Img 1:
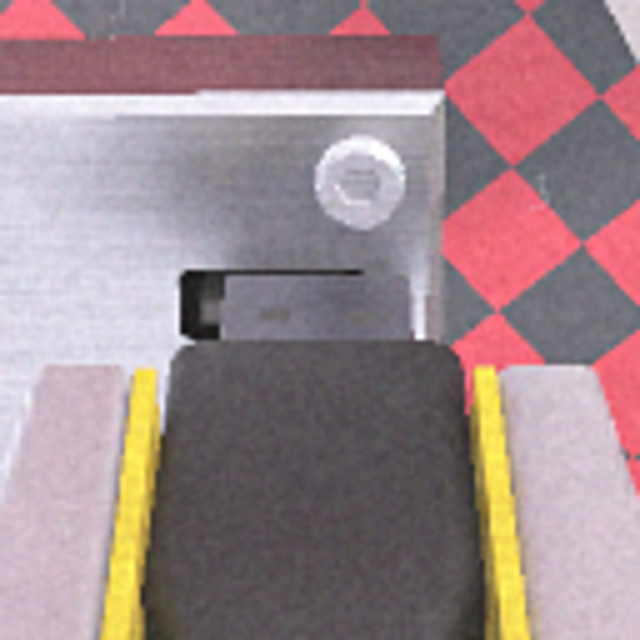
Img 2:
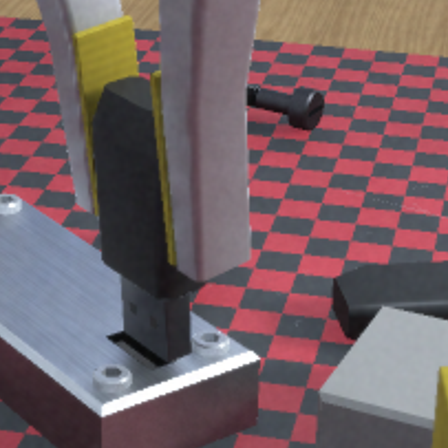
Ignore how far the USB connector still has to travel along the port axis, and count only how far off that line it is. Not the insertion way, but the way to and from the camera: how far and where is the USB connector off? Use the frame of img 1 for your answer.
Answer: 1 mm too close to the camera
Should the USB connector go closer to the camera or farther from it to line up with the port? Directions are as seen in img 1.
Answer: Farther
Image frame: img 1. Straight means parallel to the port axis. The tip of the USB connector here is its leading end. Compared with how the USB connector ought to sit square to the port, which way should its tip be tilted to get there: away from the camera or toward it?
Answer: Away from the camera
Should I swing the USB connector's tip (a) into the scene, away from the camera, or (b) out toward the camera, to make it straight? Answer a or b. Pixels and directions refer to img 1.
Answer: a
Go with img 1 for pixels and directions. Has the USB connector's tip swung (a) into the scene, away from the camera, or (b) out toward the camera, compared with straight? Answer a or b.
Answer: b
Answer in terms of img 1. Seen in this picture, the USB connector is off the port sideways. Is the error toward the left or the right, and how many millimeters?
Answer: Toward the right, 3 mm
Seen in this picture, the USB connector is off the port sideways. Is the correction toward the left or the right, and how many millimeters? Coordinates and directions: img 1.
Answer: Toward the left, 3 mm
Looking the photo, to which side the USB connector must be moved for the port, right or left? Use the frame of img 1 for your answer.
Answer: Left
